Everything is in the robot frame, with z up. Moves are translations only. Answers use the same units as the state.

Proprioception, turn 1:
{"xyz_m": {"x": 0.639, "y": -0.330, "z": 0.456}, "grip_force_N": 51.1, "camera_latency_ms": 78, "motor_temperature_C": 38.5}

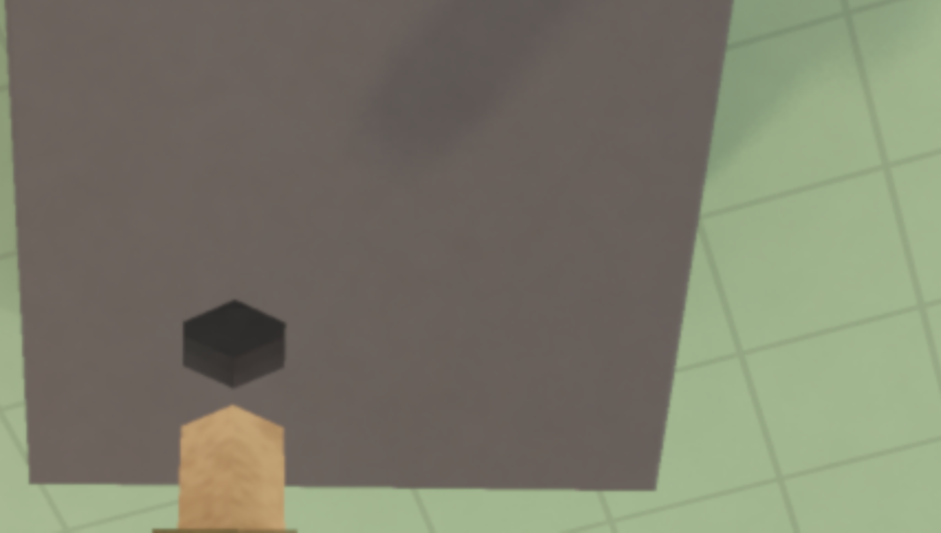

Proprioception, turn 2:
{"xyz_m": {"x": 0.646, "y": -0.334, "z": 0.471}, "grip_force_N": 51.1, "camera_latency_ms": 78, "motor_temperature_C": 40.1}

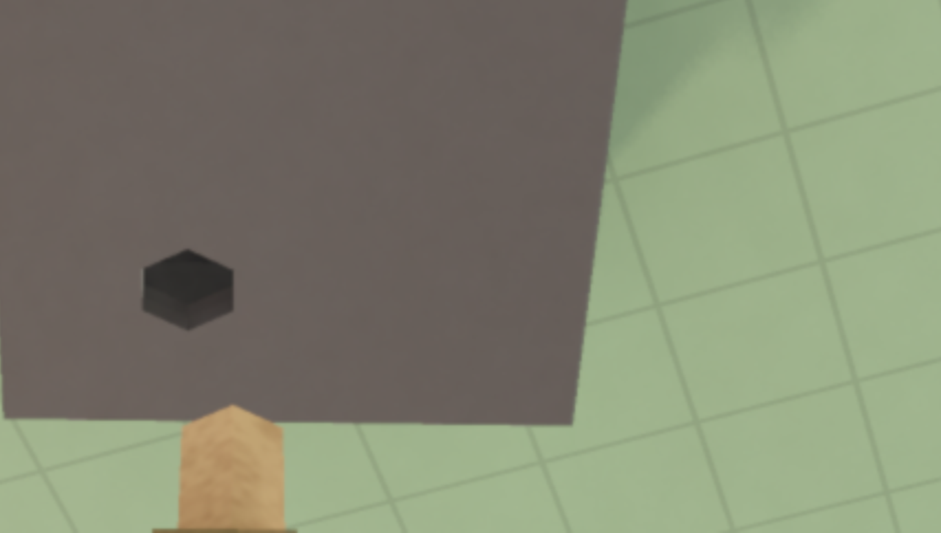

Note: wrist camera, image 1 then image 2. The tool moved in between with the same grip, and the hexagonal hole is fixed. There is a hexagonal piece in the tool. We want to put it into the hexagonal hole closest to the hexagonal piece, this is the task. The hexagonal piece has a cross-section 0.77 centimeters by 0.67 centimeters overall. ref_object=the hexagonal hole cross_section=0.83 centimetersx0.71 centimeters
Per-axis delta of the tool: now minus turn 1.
{"x": 0.007, "y": -0.004, "z": 0.015}

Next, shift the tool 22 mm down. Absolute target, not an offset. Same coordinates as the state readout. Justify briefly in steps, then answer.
Now at {"x": 0.646, "y": -0.334, "z": 0.471}
Move by {"x": 0.000, "y": 0.000, "z": -0.022}
x: 0.646 + 0.000 = 0.646
y: -0.334 + 0.000 = -0.334
z: 0.471 - 0.022 = 0.449
Answer: {"x": 0.646, "y": -0.334, "z": 0.449}

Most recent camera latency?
78 ms
